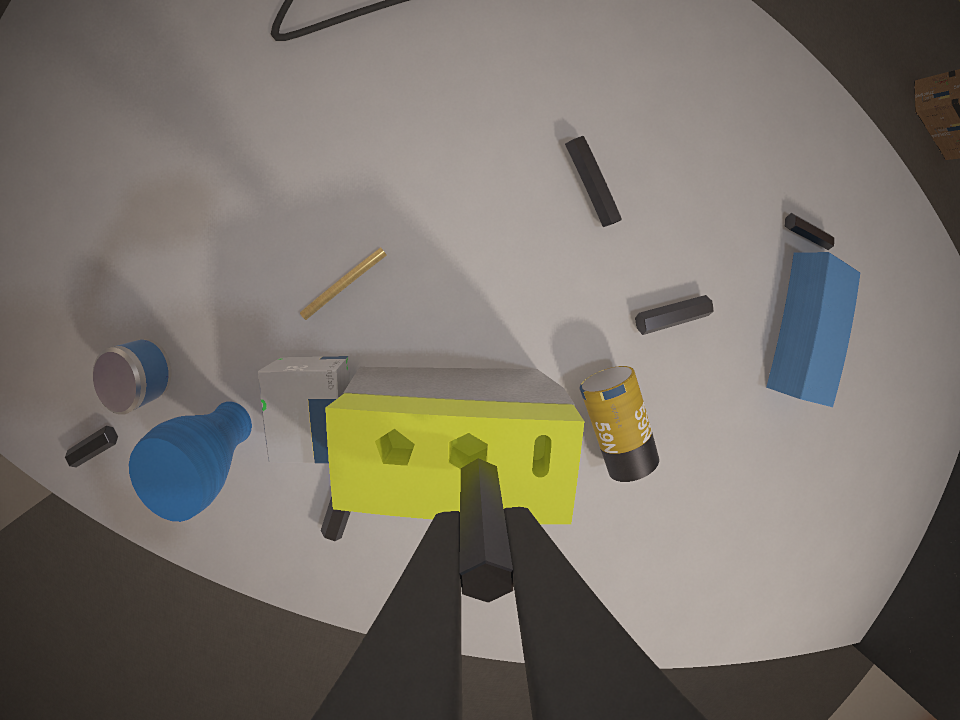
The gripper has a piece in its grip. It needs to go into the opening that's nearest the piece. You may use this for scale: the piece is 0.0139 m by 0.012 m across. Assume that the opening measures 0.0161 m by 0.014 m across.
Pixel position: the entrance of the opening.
(467, 453)
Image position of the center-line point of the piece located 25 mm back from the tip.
(482, 517)
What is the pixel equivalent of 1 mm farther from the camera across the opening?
2.5
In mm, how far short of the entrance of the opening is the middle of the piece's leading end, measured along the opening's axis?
16 mm
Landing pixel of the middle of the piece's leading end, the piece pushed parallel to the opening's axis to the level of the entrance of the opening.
(480, 457)
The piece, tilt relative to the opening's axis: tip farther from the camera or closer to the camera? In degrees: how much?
3° closer
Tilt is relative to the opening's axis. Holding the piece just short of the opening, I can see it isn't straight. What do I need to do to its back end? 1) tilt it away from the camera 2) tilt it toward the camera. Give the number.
2
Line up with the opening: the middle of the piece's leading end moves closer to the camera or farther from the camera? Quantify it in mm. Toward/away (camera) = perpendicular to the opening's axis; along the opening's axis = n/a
1 mm closer
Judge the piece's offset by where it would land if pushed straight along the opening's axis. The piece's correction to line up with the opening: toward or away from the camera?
Toward
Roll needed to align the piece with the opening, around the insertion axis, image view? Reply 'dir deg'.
cw 6
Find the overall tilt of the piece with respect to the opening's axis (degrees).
5
